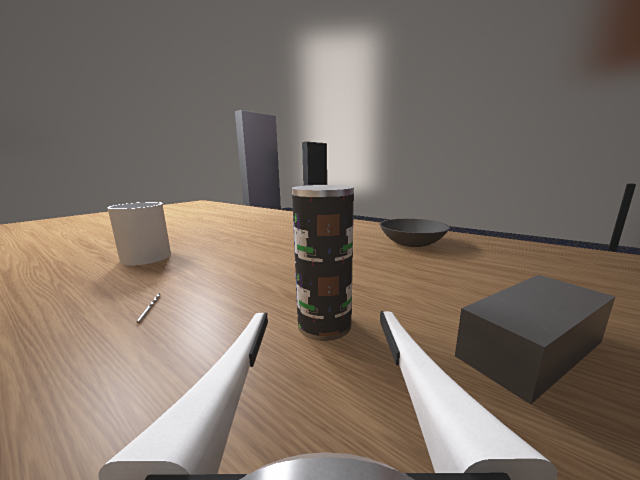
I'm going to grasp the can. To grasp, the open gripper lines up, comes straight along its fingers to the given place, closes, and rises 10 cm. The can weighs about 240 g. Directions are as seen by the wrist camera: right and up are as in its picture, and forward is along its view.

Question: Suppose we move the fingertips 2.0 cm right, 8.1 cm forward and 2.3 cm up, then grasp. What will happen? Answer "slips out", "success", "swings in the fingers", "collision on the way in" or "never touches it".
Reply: collision on the way in

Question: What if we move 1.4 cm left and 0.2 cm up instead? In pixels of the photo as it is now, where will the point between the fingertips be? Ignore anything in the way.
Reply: (299, 312)

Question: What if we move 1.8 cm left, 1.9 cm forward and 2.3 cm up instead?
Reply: (296, 273)

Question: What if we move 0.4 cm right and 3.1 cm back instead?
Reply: (332, 335)

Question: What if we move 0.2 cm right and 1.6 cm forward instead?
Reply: (325, 309)

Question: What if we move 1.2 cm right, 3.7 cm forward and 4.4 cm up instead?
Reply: (339, 241)

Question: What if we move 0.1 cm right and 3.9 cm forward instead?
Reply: (323, 301)

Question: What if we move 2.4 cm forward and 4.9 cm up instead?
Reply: (323, 234)

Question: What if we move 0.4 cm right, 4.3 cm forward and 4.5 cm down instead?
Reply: (328, 361)
